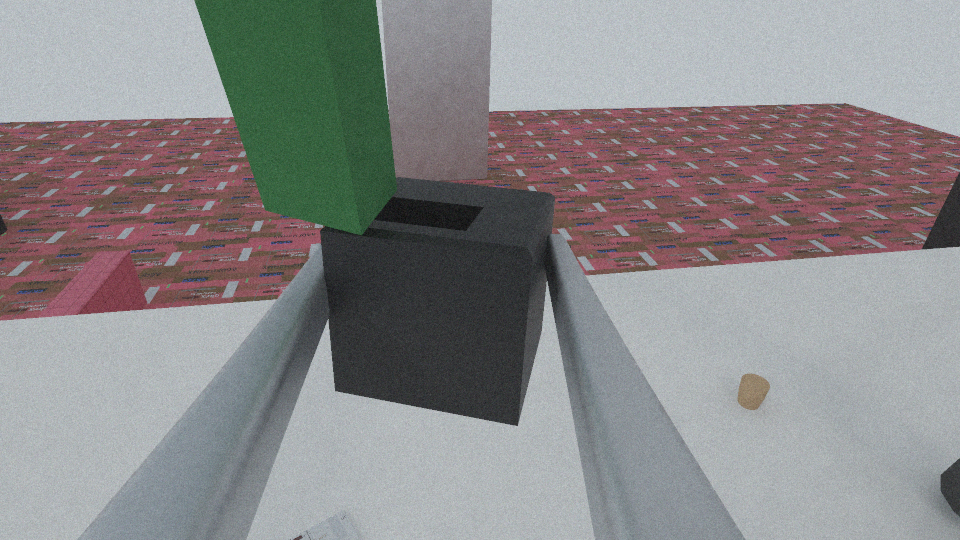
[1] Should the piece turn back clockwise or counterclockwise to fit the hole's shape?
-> counterclockwise
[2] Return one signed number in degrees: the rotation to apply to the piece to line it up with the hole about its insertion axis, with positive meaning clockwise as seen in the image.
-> -5
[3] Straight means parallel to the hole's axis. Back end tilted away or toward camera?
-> toward
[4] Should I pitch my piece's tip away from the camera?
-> No.
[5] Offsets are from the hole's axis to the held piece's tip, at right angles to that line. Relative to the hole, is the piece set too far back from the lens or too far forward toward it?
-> Too far forward toward the lens, 2.6 mm.
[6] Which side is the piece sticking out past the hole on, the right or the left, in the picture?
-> left
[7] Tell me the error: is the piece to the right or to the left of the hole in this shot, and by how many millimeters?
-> To the left, 16.8 millimeters
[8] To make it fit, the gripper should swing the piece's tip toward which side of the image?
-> Left
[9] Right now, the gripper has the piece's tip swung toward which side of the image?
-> Right
